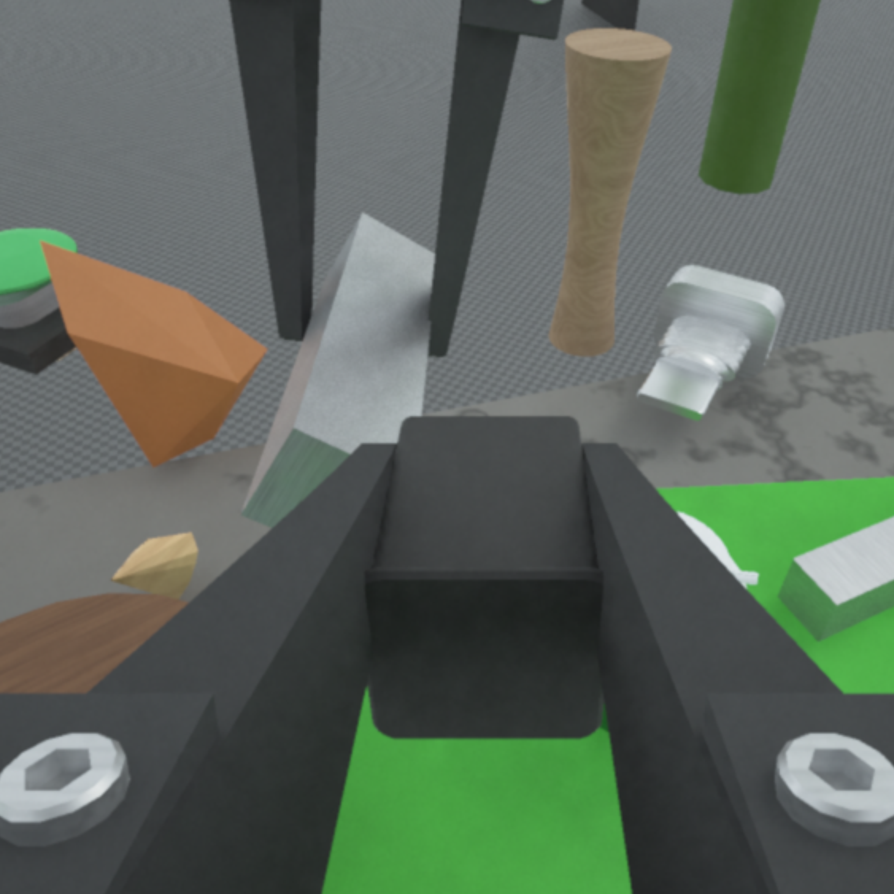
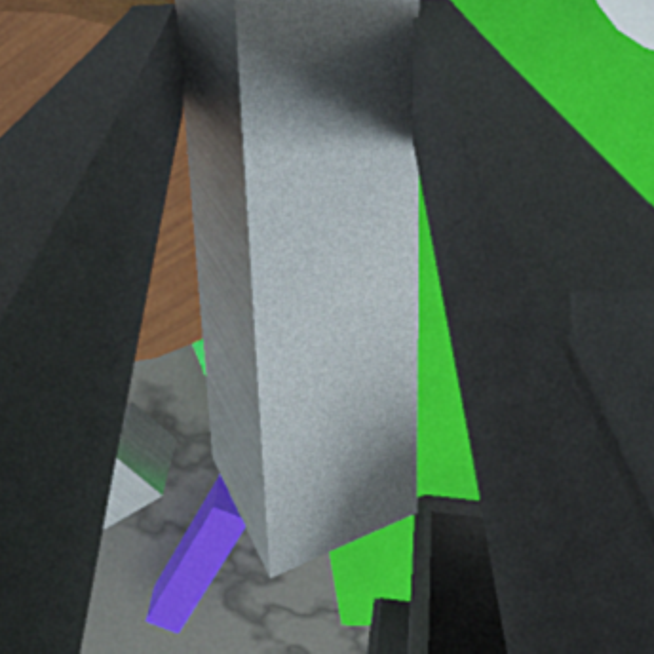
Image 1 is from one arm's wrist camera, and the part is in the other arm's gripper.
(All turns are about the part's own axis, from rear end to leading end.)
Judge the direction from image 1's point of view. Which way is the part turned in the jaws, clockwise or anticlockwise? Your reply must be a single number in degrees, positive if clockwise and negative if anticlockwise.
25

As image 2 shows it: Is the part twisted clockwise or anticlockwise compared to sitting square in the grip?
Anticlockwise
